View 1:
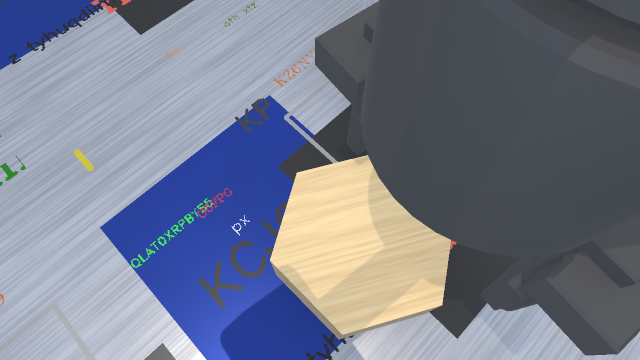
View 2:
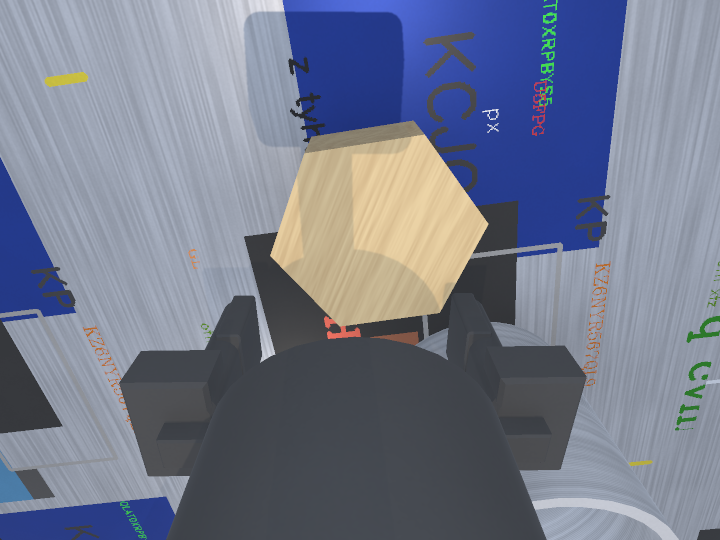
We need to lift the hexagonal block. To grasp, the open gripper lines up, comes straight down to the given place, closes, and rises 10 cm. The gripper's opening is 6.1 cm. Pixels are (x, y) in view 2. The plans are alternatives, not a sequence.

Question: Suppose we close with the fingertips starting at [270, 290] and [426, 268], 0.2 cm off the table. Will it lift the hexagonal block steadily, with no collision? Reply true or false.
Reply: false

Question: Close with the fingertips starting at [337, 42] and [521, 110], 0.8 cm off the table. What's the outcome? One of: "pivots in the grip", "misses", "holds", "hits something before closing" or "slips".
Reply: misses

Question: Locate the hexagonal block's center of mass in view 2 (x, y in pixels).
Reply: [375, 225]
